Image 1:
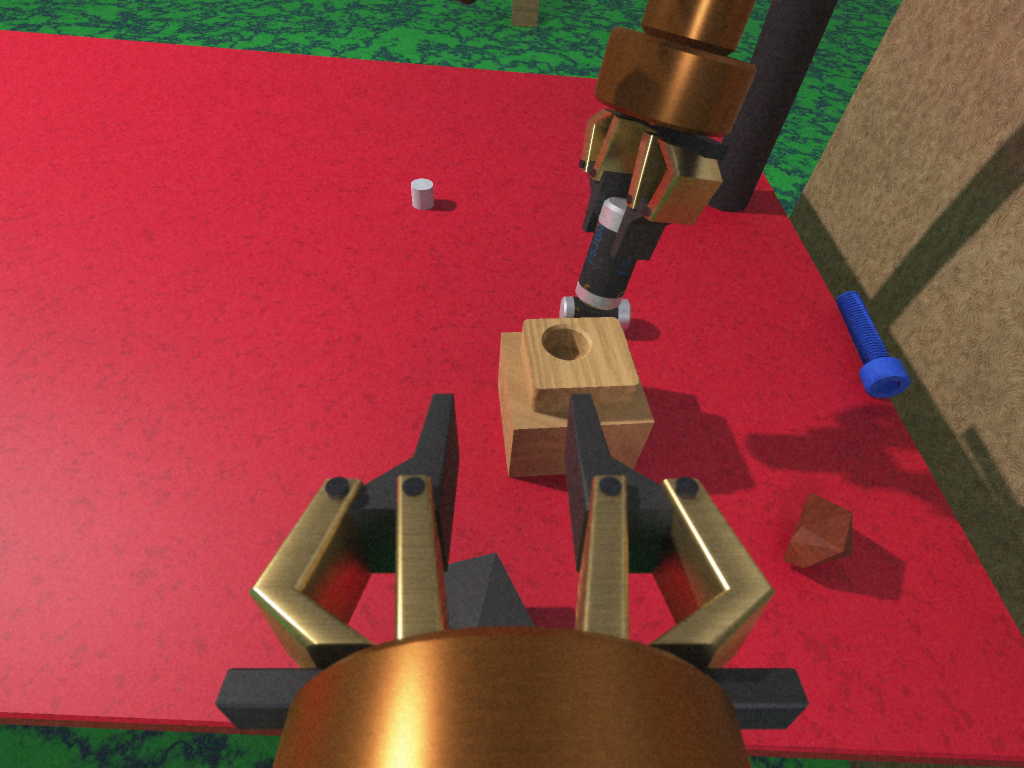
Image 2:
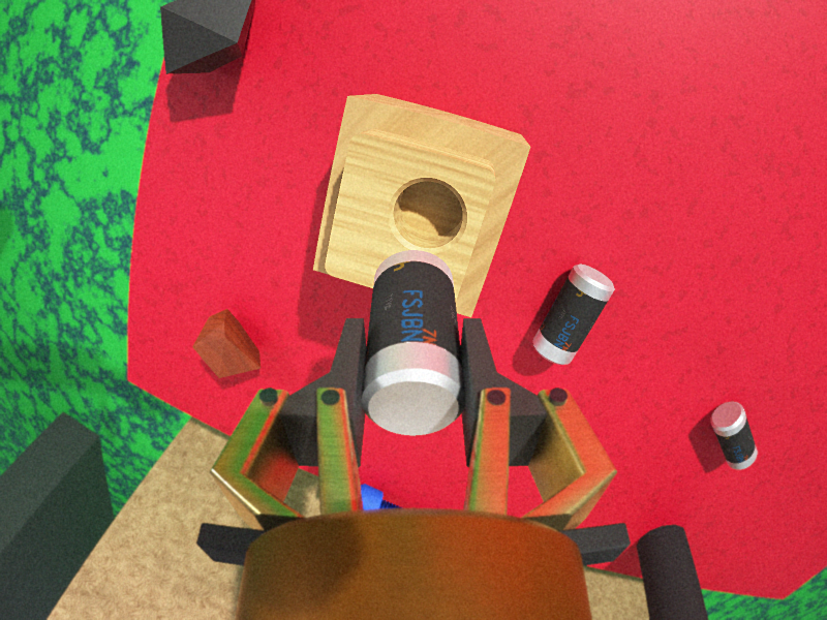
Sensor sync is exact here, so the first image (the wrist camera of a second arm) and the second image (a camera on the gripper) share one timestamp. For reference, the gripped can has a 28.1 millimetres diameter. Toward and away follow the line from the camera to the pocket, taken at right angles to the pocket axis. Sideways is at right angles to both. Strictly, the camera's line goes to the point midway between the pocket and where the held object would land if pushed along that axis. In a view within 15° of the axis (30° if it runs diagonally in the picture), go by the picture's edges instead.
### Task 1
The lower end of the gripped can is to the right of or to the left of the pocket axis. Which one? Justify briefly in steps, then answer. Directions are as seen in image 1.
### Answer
Leading end at [596, 299], pocket at [566, 341]
Gap along the axis ≈ 32.6 mm
Pushed straight in, it lands at [587, 337]
Its miss has a component of 19.2 px to the right
Scale that way ≈ 1.55 px/mm
Offset = 19.2 / 1.55 = 12.4 mm
Answer: Right
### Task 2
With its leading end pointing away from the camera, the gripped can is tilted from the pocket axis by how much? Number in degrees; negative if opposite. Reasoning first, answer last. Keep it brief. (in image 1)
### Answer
If it were straight, the gripped can would be seen about 51° from end-on
It's seen about 65° from end-on
Its back end leans 65 - 51 = 14° further from the camera, so its leading end points nearer to the camera
Answer: -14
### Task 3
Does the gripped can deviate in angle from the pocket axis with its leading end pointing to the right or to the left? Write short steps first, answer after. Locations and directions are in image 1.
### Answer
Leading end at [596, 299]
20 mm back along its center line: [607, 269]
If it were straight, that would be at [603, 272]
The difference has a component of 3.6 px to the right
At about 1.74 px/mm, that's 3.6 / 1.74 = 2.1 mm
Its back end leans asin(2.1 / 20) = 6° that way, so its leading end points to the left
Answer: Left
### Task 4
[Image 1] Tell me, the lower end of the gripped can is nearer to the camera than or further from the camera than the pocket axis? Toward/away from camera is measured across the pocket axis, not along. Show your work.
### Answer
Image 1: leading end at [596, 299], pocket at [566, 341]
Image 2: leading end at [413, 279], pocket at [427, 216]
Let g be the gap along the axis, d the offset away from image 1's camera, and s the offset to the right in image 1
s ≈ 12.4 mm
In image 1 it looks 28.4 mm out along the axis: 0.72 g + 0.7 d - 0.02 s = 28.4
In image 2 it looks 5.0 mm across the axis (right is positive): 0.98 d - 0.18 s = 5.0
Solving: g = 32.6 mm, d = 7.4 mm
Answer: Further
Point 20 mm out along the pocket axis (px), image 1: [571, 318]
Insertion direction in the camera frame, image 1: [-0.06, 0.65, 0.76]
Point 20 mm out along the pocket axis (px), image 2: [420, 231]
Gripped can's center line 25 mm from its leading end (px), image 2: [413, 326]
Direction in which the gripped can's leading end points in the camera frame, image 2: [0.00, -0.64, 0.76]
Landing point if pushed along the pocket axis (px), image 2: [425, 249]
